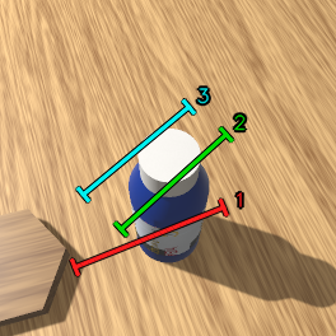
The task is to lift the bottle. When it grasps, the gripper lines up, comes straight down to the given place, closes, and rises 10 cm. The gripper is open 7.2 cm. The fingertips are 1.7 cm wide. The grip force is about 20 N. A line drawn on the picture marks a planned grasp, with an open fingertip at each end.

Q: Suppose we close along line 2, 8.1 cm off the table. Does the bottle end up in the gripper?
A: Yes
